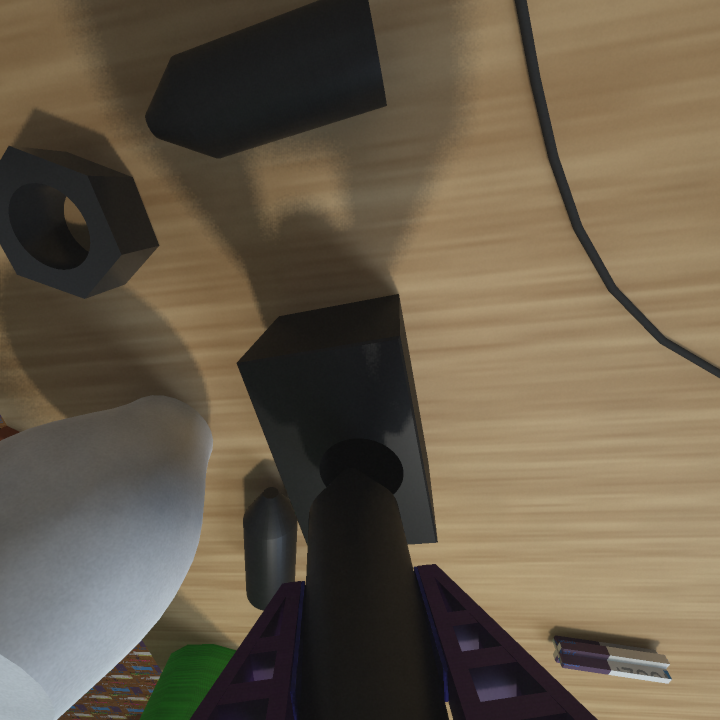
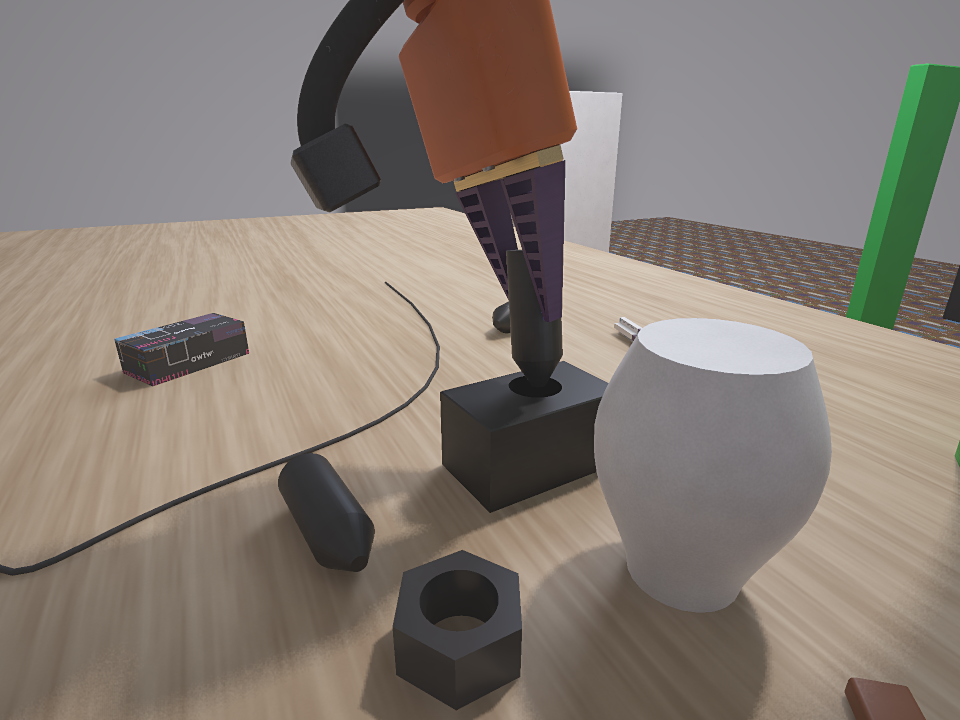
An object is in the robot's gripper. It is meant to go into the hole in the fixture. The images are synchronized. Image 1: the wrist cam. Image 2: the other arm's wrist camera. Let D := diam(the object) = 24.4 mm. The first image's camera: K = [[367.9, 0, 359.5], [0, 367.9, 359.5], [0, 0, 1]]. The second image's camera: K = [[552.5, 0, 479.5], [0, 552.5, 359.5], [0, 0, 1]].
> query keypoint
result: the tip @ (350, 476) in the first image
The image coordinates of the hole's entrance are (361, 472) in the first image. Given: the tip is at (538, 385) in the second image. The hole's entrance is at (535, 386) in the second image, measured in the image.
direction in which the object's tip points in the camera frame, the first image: [-0.09, -0.42, 0.90]
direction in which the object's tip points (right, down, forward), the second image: [0.07, 0.97, 0.21]
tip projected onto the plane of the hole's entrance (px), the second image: (538, 388)

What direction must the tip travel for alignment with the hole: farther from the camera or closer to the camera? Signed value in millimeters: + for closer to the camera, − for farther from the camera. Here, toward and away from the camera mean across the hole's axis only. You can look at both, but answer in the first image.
+0.7

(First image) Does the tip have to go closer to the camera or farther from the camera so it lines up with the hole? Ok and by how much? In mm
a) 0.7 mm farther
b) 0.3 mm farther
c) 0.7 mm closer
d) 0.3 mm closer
c

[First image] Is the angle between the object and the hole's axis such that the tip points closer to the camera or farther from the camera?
farther

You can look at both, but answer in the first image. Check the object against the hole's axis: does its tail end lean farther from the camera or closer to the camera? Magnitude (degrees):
closer, 2°
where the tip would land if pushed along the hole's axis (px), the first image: (351, 472)
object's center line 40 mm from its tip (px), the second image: (534, 303)

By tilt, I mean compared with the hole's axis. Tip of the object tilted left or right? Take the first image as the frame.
Left

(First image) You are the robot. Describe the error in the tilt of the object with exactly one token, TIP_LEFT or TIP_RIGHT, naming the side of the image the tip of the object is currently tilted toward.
TIP_LEFT

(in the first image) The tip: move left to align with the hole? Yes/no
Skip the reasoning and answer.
no

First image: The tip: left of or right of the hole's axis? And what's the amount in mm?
left, 3.1 mm
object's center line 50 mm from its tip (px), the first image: (368, 667)
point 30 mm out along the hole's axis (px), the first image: (350, 561)
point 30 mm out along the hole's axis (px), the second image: (537, 328)
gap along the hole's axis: 1.6 mm

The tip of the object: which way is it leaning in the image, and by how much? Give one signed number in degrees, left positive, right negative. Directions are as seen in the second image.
-5°
